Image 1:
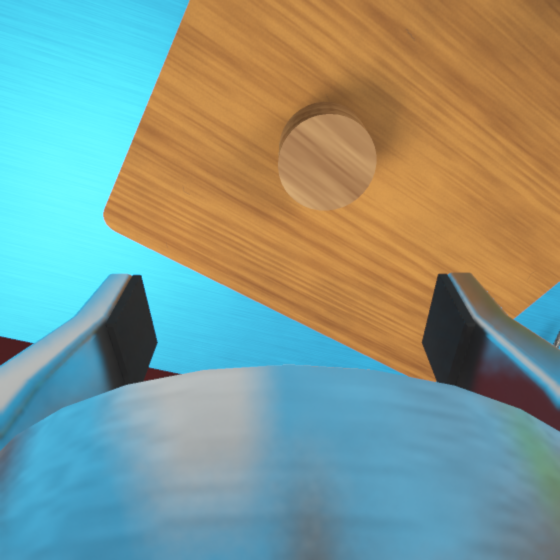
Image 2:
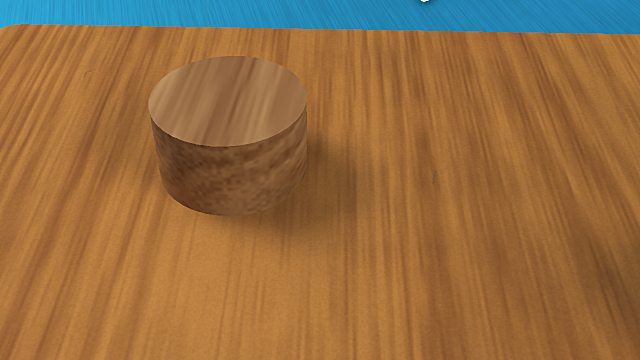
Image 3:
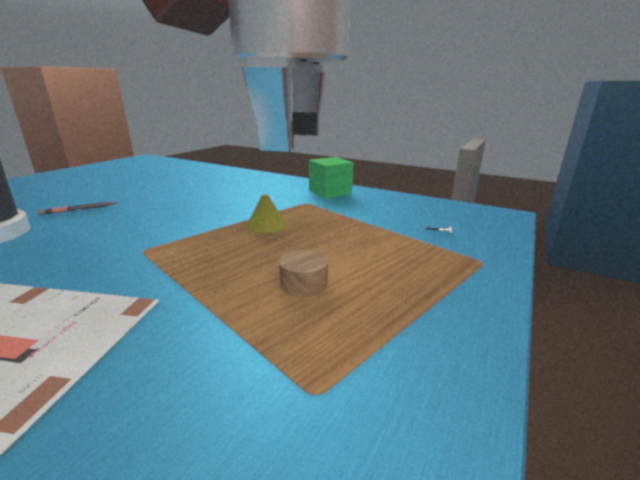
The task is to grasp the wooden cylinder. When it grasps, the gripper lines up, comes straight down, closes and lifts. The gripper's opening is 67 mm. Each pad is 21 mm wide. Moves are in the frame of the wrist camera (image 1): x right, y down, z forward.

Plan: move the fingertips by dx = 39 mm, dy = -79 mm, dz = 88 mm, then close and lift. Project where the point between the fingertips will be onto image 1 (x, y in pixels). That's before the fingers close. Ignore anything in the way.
[369, 120]

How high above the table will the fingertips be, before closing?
16 mm

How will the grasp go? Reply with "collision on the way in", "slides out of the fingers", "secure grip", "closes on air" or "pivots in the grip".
collision on the way in
